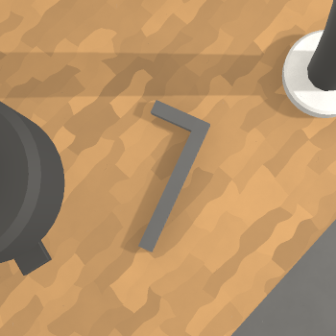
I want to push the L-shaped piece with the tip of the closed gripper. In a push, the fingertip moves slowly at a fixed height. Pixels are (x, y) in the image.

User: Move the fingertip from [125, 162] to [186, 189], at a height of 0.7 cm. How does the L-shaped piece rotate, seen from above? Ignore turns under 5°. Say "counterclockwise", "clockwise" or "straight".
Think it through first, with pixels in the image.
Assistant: In the image, it goes mostly right.
The center of mass is at [174, 167].
The push's line passes below the center of mass.
Pushing right, below the center of mass, turns it counterclockwise.
Answer: counterclockwise
